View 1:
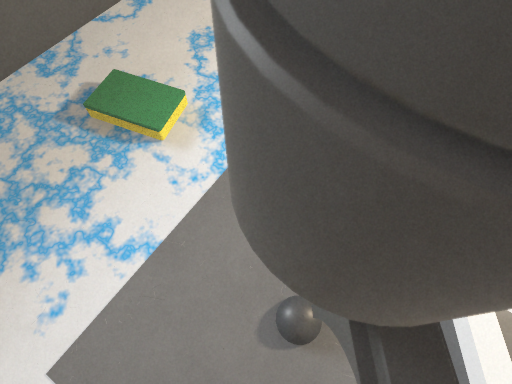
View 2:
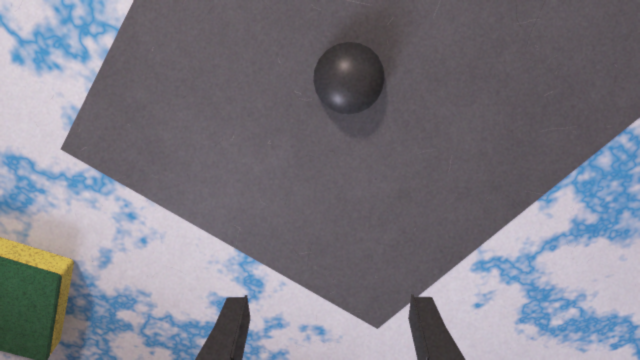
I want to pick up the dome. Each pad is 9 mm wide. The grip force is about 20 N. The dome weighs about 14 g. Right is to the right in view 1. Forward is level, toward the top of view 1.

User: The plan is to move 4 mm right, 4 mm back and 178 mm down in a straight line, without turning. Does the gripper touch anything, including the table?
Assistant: Yes.
